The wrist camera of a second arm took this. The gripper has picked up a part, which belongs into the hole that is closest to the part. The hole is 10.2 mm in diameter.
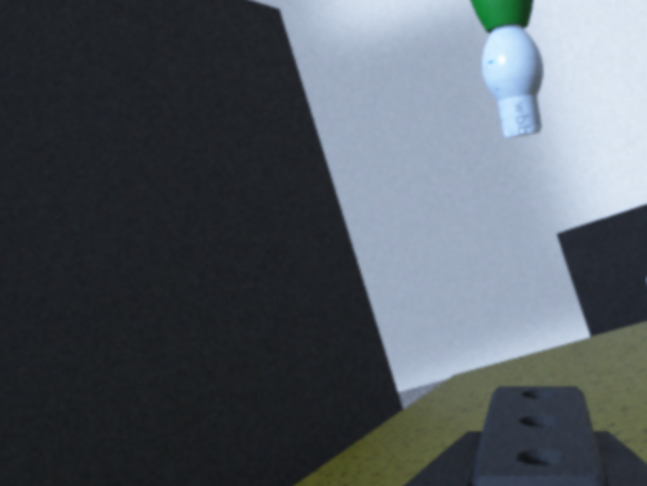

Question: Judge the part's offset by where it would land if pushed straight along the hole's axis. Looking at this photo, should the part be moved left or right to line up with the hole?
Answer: It should be moved right.

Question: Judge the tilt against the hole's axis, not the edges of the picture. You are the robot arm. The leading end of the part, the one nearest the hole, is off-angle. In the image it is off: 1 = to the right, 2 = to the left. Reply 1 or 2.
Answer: 1

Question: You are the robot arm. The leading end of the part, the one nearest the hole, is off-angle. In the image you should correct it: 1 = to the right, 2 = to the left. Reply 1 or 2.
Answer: 2

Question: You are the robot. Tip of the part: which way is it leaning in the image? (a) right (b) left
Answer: a

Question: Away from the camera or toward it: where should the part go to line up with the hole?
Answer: Toward it

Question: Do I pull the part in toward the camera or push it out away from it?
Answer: Pull it in toward the camera, 4 mm.
